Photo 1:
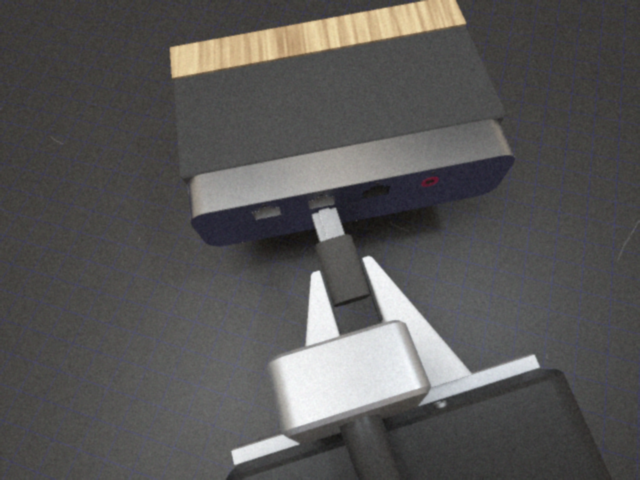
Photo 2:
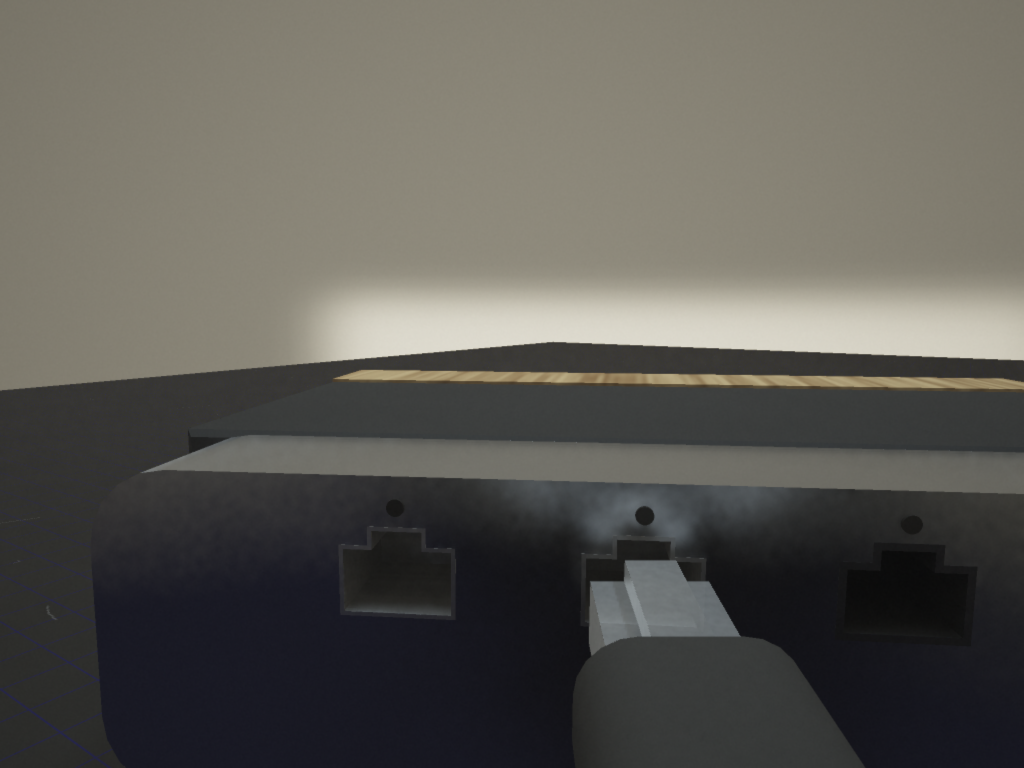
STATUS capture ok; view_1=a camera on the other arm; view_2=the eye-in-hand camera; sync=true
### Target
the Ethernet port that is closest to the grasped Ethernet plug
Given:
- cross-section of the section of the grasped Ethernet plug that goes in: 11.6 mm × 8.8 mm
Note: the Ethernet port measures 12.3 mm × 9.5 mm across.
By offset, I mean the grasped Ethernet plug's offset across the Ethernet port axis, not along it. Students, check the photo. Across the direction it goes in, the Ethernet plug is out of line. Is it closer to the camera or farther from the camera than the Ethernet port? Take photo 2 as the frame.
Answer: Closer
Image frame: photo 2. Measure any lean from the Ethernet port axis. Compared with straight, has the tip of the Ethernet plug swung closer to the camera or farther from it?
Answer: closer
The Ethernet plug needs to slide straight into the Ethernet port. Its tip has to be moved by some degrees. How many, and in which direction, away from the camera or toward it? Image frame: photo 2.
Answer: 6 degrees, away from the camera.
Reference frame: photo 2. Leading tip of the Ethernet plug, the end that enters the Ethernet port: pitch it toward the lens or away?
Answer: Away
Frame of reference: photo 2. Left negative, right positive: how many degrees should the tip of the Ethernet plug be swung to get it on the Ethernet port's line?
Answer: 4°
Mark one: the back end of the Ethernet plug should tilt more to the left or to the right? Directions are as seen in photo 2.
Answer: left
